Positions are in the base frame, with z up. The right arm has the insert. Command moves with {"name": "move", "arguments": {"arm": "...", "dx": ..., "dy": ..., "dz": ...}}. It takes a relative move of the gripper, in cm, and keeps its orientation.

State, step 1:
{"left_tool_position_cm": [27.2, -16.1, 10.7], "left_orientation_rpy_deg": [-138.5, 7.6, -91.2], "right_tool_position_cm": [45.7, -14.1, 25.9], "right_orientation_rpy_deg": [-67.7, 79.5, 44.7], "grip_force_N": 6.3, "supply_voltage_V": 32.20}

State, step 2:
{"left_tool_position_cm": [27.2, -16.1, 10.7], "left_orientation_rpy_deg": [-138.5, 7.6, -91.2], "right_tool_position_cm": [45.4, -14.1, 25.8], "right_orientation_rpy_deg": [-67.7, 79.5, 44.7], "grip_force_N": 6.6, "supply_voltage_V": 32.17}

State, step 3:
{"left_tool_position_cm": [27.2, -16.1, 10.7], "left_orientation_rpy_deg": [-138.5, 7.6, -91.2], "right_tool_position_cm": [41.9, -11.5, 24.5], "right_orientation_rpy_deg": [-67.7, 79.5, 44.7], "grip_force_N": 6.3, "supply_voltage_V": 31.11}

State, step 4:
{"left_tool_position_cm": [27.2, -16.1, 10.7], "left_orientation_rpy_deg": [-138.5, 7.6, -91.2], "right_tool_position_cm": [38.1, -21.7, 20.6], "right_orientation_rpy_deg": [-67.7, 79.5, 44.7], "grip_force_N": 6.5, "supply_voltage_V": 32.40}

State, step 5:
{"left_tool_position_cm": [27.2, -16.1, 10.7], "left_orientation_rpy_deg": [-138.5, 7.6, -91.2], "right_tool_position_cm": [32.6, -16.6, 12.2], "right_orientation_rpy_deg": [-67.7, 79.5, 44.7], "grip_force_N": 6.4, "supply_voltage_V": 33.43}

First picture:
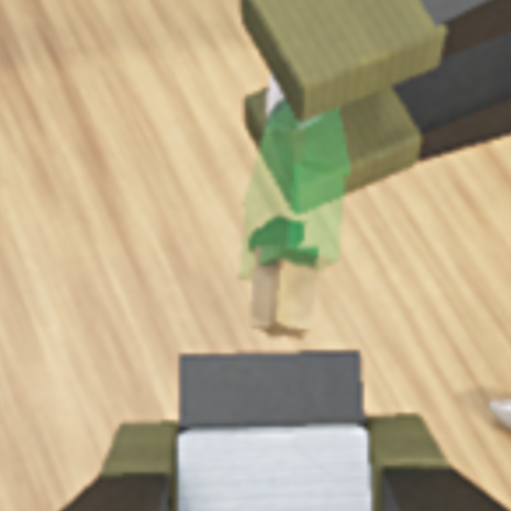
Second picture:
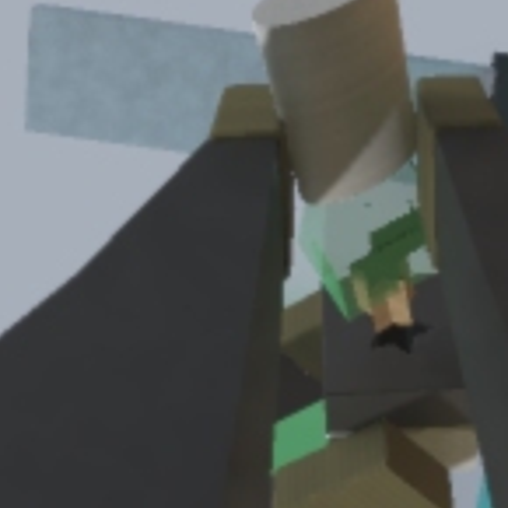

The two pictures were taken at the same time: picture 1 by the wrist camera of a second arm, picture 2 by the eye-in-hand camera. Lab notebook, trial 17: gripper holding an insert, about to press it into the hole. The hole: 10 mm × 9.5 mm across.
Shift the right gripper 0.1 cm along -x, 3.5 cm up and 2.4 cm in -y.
{"name": "move", "arguments": {"arm": "right", "dx": -0.1, "dy": -2.4, "dz": 3.5}}
